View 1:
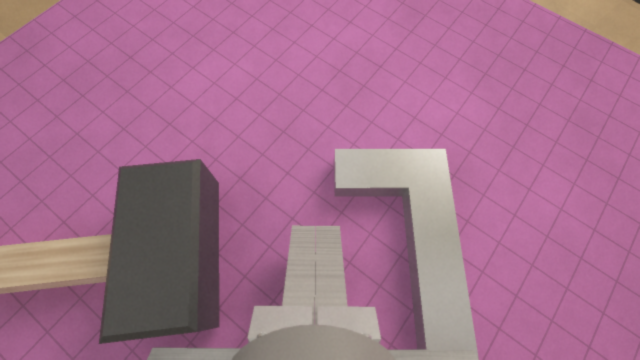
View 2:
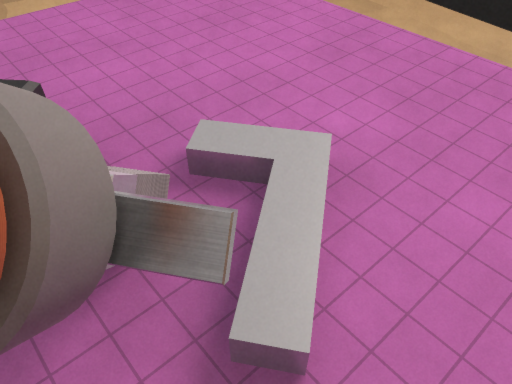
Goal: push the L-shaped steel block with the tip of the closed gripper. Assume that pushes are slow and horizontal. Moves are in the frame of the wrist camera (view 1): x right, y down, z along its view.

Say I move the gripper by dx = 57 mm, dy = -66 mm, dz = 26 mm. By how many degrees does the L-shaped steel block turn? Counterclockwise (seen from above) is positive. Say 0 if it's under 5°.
-42

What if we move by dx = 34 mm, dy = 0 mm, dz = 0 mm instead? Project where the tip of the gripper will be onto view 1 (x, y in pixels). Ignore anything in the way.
(374, 242)
